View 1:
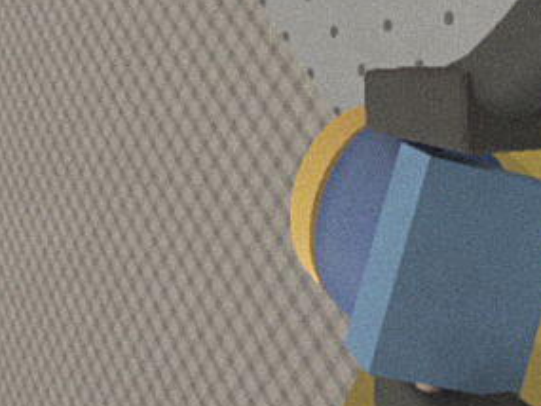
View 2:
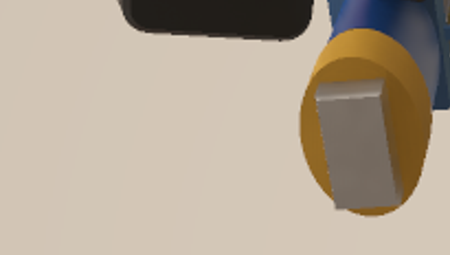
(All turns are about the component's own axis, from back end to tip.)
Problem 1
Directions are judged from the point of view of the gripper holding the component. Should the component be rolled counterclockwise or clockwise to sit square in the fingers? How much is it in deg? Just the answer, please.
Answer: counterclockwise, 17°
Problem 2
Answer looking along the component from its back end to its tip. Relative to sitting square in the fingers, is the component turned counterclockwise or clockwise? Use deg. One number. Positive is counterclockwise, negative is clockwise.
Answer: -17
